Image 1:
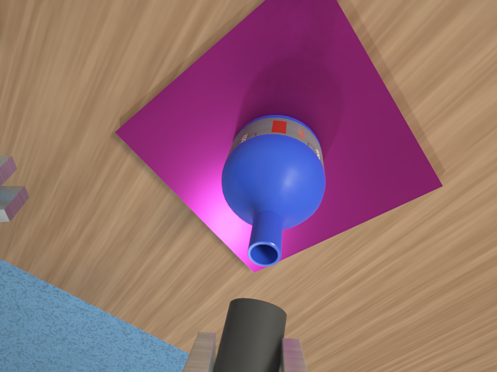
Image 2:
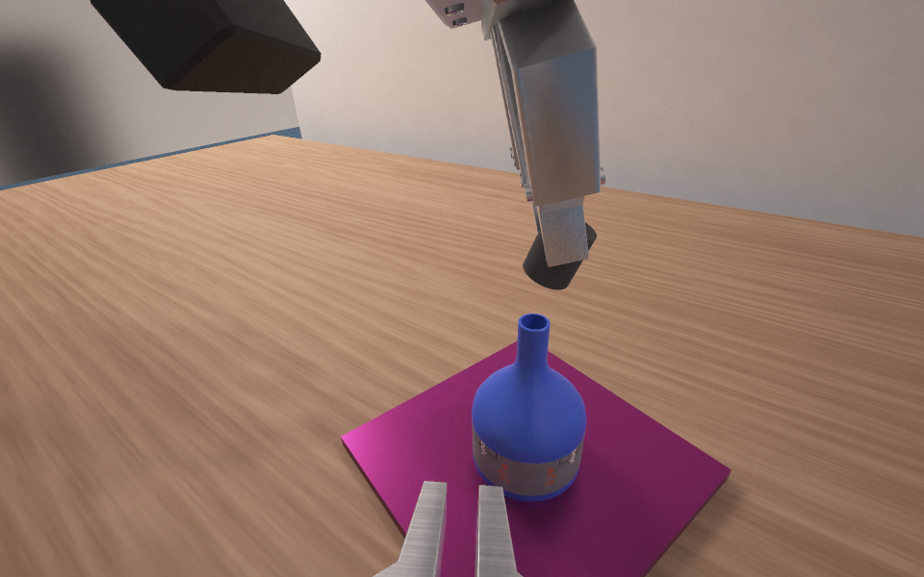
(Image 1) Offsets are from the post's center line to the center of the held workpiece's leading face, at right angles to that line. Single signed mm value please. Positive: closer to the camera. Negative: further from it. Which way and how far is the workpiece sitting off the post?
-3.0
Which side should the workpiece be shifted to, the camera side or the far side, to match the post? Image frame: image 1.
The camera side, 3.0 mm.
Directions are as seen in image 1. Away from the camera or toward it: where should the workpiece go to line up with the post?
Toward it
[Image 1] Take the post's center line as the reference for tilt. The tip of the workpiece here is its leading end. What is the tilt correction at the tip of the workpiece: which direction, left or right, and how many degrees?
Left, 4°
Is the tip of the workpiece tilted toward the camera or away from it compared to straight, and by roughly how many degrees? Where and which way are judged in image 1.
Toward the camera, 20°
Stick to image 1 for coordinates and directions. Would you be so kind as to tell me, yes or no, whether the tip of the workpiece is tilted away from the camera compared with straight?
No
